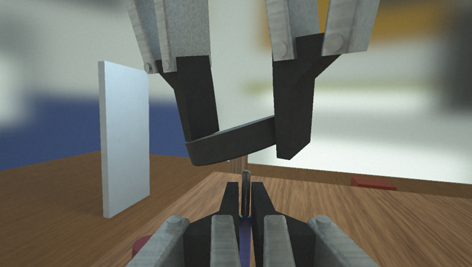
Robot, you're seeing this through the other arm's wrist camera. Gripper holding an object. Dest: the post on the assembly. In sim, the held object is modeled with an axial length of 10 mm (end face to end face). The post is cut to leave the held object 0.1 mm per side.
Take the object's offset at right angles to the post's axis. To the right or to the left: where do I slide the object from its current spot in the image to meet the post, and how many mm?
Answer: To the right, 2 mm

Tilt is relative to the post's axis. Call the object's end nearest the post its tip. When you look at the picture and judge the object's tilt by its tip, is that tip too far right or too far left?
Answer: The tip is too far right.

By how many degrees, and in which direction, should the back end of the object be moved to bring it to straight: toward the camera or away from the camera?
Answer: 4°, toward the camera
